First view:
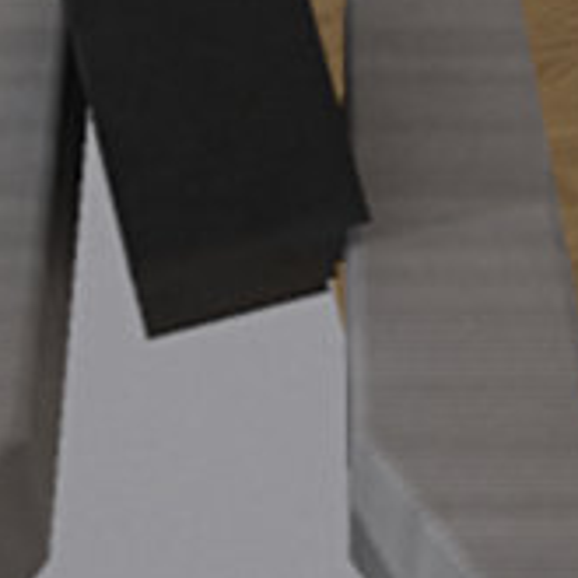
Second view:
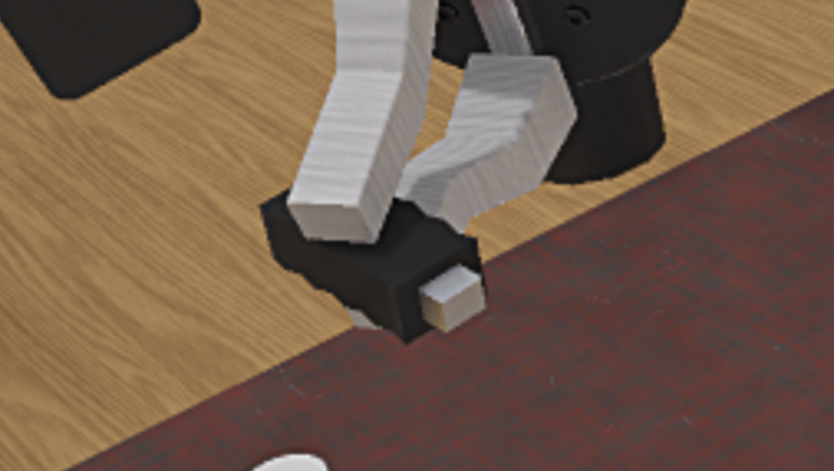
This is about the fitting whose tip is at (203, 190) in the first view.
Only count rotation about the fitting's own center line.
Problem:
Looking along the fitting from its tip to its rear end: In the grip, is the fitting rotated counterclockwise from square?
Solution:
no
